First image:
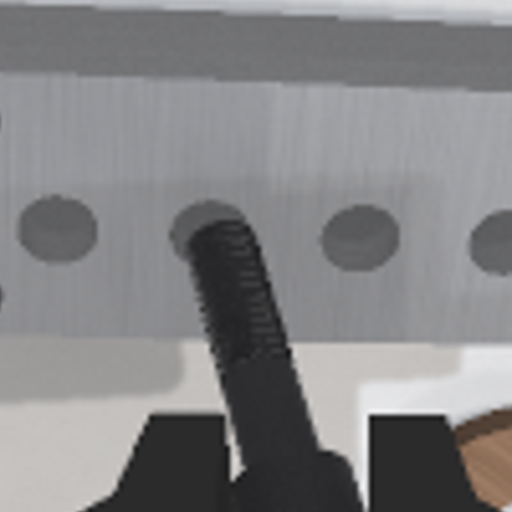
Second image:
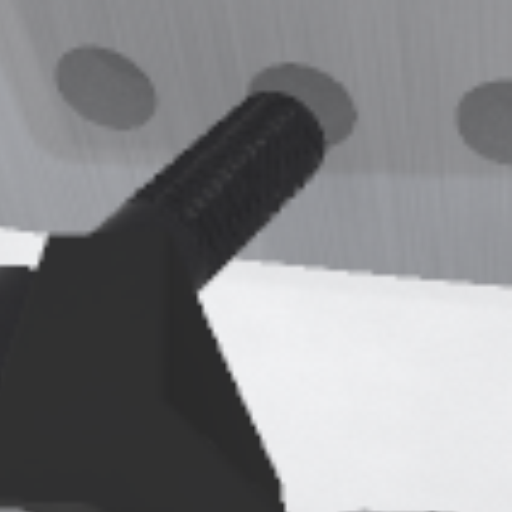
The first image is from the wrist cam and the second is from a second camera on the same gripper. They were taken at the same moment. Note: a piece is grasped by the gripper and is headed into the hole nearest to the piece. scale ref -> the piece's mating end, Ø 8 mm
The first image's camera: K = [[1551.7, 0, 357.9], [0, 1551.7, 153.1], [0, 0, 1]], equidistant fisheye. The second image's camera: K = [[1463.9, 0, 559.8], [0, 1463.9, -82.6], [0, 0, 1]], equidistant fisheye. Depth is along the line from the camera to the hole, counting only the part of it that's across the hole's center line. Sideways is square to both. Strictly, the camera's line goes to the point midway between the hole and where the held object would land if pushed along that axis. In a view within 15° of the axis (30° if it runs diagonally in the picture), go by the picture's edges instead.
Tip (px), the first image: (220, 242)
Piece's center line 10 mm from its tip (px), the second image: (217, 195)
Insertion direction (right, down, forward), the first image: [-0.12, -0.49, 0.86]
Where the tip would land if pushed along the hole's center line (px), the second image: (290, 113)
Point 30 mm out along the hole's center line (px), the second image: (186, 417)
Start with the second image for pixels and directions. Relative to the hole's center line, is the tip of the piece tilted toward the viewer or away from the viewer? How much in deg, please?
10° away
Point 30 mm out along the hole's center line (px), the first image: (222, 408)
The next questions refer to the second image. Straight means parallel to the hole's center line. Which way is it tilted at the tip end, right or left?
right
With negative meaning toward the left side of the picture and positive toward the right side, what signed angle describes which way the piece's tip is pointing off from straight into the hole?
+16°
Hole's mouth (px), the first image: (210, 235)
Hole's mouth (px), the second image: (301, 107)
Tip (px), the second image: (281, 135)
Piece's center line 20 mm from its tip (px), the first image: (262, 391)
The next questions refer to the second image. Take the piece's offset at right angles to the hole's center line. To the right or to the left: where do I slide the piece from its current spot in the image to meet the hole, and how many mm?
To the right, 0.6 mm
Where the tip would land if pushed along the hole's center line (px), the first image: (219, 229)
